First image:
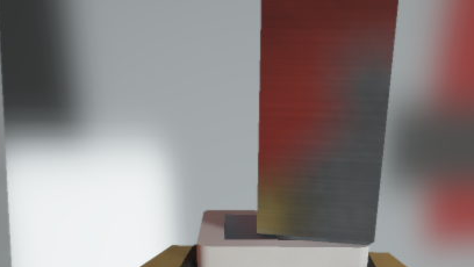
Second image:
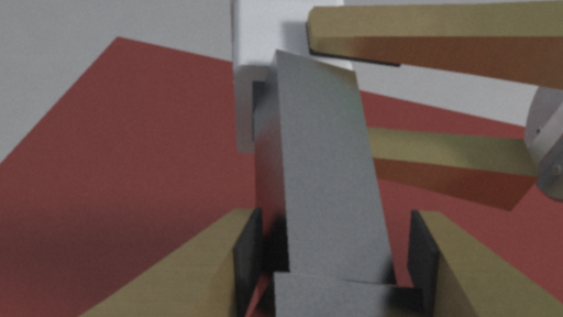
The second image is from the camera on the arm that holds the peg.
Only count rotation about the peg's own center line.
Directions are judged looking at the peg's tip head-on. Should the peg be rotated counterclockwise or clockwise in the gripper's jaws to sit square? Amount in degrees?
22° clockwise
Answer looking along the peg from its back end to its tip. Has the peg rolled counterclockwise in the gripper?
no
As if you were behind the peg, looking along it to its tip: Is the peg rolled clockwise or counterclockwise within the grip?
clockwise
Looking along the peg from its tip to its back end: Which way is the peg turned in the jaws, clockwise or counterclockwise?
counterclockwise
